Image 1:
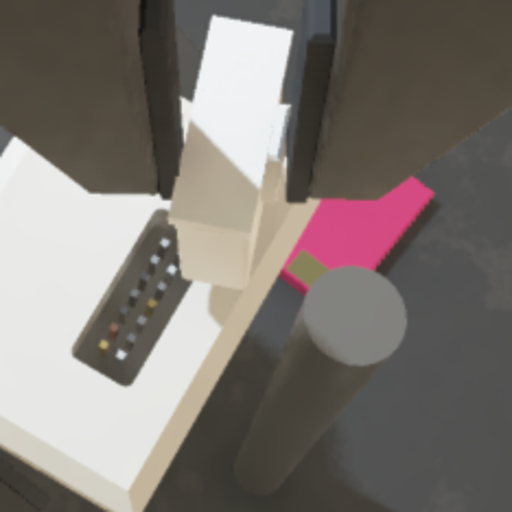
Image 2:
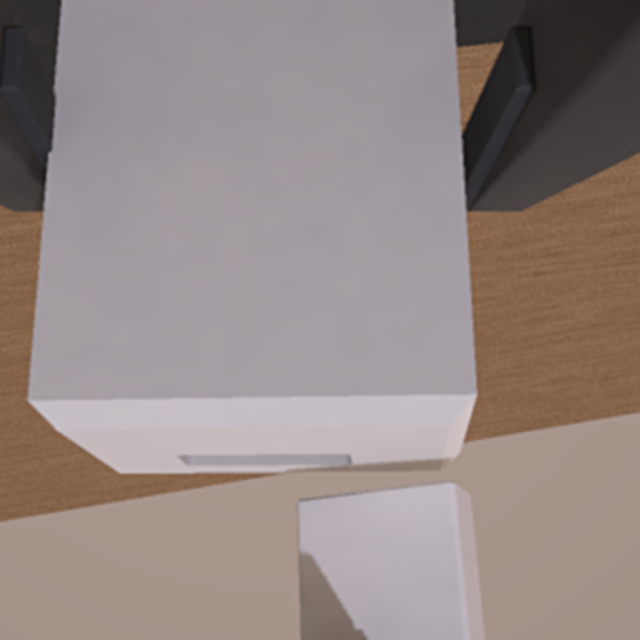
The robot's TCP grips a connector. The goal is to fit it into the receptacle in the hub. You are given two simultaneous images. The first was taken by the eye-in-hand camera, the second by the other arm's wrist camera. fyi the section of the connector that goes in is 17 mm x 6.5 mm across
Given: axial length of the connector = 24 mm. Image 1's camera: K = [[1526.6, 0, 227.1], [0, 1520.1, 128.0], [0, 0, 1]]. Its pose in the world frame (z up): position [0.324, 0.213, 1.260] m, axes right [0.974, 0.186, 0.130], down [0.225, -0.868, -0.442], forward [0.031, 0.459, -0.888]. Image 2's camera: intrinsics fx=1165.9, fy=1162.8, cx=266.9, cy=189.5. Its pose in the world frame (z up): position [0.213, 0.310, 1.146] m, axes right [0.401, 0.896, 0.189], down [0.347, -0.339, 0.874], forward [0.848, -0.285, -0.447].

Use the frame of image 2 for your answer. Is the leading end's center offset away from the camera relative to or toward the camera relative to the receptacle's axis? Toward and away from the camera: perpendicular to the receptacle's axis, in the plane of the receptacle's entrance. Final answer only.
Away
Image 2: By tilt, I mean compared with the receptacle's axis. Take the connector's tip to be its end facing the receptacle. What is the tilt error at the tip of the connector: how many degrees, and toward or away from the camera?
7° away from the camera
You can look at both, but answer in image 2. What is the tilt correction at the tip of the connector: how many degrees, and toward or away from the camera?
7° toward the camera
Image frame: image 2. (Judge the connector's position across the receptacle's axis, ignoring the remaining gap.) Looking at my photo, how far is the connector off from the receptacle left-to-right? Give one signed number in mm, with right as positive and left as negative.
+12 mm
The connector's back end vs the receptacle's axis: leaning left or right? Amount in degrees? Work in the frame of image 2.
Right, 2°
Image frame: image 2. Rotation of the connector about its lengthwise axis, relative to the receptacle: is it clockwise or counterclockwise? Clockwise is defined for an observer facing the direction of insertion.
Counterclockwise
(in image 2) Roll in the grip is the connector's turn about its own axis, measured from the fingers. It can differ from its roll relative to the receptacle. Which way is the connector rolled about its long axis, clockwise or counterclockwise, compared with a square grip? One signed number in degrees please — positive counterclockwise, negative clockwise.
-10
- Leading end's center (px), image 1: (230, 203)
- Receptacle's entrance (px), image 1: (143, 296)
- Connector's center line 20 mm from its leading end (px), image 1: (231, 138)
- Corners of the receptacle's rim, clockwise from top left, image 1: (158, 204), (218, 239), (129, 390), (67, 354)
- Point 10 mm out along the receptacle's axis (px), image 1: (147, 281)
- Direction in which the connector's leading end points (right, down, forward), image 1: [0.00, 0.33, 0.94]
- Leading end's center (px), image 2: (383, 496)
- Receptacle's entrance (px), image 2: (265, 460)
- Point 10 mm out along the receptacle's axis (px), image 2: (265, 561)
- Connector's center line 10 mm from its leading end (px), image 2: (389, 597)
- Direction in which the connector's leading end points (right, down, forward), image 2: [-0.01, -0.87, 0.48]
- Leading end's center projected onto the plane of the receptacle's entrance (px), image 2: (382, 463)
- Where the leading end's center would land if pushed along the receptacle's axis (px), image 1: (227, 210)
